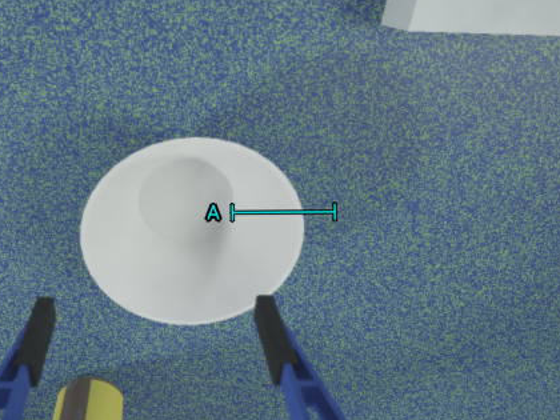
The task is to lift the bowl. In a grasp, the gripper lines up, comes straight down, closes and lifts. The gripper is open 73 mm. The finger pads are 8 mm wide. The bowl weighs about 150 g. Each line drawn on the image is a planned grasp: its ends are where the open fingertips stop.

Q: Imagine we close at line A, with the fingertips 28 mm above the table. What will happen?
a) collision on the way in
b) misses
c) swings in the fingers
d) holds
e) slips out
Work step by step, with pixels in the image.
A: Open fingertips: (232, 212) and (334, 211)
Way in: clear.
The fingers overlap it by 29 mm from their tips.
Width at the pads: 21 mm
Once gripped, the pads press on it about 15° from head-on.
Weight: about 150 g
Center of mass: (187, 216), 63 mm horizontally from the middle of where it's gripped
That's more twist than the pads can resist.
Answer: c
